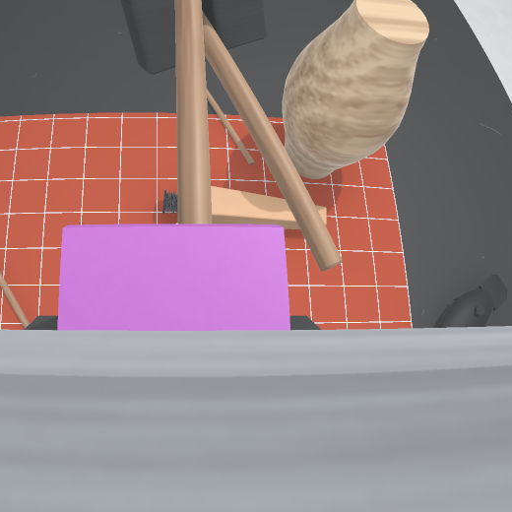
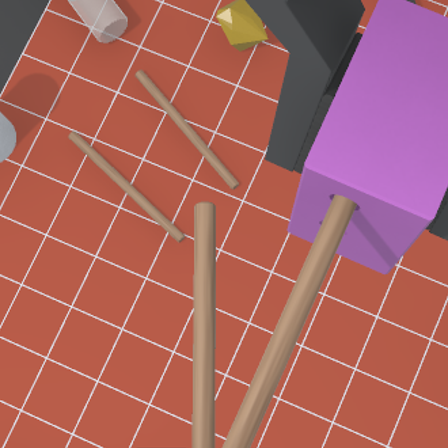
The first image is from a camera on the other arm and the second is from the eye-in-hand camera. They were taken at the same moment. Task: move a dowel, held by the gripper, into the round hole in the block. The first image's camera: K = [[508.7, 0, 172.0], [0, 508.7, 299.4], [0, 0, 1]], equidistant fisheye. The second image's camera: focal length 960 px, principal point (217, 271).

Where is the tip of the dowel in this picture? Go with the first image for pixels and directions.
(332, 267)
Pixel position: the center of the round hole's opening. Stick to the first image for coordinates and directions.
(189, 289)
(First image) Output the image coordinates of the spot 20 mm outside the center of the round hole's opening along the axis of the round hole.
(186, 170)
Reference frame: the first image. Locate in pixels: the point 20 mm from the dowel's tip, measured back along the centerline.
(278, 162)
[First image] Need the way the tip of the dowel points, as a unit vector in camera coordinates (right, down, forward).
[0.42, 0.90, -0.11]
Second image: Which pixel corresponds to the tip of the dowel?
(205, 204)
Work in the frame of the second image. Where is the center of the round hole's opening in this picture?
(333, 227)
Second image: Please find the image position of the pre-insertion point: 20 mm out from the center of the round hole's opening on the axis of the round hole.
(290, 325)
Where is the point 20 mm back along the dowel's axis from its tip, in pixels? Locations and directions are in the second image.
(204, 305)
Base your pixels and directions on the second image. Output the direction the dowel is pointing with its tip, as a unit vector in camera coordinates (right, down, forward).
[0.00, -0.95, 0.30]
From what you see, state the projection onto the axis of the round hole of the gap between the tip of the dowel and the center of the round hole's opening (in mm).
4.8
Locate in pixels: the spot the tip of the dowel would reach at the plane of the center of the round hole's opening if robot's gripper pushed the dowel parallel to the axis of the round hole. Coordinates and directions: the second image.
(215, 182)
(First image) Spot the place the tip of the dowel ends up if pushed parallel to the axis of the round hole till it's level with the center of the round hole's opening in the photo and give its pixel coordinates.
(334, 295)
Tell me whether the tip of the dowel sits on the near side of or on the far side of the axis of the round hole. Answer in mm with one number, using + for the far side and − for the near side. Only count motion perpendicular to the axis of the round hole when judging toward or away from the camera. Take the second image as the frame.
5.4
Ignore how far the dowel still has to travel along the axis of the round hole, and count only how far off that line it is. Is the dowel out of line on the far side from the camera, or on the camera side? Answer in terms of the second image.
On the far side from the camera, 5.4 mm.
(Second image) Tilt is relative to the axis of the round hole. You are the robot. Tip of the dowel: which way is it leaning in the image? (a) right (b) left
b
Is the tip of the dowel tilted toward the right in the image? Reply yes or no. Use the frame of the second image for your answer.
no
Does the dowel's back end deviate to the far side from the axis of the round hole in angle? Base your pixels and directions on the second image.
no
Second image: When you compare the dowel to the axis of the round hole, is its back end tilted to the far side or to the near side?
near side
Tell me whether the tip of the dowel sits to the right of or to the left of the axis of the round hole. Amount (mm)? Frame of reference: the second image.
23.7 mm left
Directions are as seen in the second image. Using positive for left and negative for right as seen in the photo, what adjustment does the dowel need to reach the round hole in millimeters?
-23.7 mm
